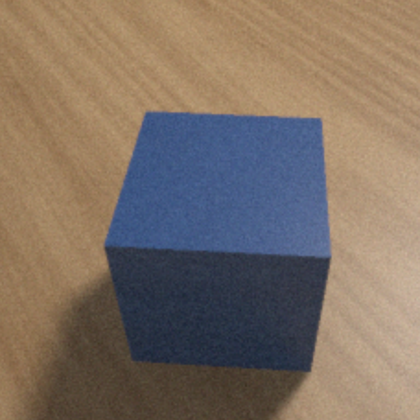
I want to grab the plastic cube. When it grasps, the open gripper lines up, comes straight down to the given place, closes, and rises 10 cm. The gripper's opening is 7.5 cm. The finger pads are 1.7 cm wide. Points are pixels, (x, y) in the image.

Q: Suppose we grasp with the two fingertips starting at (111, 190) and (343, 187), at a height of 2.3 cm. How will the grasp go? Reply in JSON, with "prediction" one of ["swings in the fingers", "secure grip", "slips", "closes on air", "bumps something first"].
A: {"prediction": "secure grip"}
